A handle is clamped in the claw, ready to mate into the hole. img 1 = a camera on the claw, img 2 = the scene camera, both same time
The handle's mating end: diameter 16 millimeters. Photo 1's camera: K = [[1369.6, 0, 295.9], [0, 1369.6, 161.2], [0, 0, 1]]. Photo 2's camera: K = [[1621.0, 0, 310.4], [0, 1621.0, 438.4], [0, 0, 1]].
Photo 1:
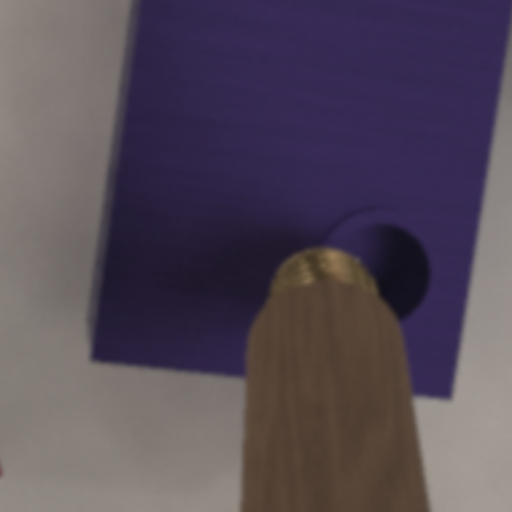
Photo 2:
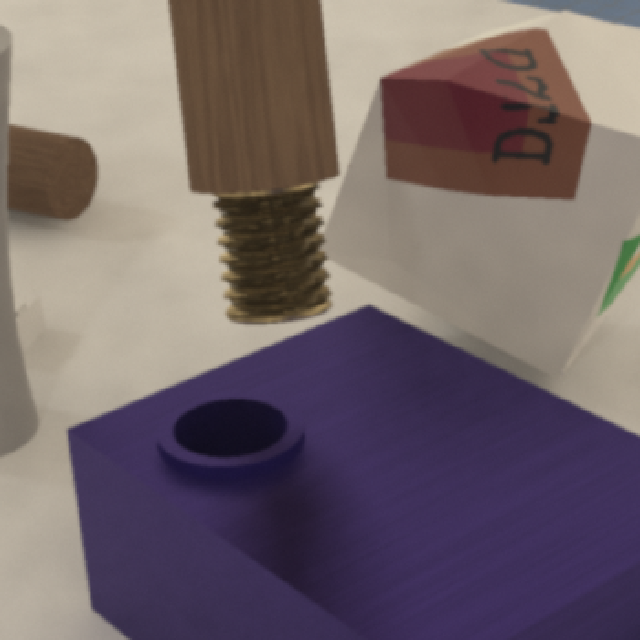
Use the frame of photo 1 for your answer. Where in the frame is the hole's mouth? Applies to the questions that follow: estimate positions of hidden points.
(380, 275)
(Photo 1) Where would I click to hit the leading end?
(322, 295)
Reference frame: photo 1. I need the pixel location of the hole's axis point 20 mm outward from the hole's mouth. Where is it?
(411, 298)
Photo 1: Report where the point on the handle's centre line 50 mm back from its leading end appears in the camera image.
(332, 474)
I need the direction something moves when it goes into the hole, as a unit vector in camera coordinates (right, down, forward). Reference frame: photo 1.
[-0.17, -0.09, 0.98]
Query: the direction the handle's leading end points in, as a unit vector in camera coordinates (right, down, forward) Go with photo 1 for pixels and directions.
[0.00, -0.31, 0.95]
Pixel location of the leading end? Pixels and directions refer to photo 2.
(279, 313)
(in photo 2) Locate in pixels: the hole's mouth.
(230, 427)
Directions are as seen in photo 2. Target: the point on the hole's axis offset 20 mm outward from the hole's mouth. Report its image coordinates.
(220, 301)
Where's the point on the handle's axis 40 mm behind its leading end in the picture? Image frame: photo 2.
(247, 27)
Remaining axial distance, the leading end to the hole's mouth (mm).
13.4 mm
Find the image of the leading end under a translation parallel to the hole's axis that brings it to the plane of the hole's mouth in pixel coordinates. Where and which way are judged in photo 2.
(284, 394)
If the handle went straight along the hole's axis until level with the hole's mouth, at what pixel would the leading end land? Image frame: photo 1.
(306, 279)
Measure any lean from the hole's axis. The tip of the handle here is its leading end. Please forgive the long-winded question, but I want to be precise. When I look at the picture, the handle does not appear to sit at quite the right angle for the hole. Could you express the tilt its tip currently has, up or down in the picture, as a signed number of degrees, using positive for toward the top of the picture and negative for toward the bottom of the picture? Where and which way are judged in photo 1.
+13.3°
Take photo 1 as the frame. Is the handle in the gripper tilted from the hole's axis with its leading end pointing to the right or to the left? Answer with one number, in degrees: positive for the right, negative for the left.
9.0
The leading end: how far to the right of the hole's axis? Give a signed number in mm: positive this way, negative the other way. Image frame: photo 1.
-11.8
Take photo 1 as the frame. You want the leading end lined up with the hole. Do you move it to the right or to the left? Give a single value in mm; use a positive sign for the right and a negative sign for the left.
11.8
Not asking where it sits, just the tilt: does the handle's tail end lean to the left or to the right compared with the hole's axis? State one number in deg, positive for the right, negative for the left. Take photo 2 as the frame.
-2.8
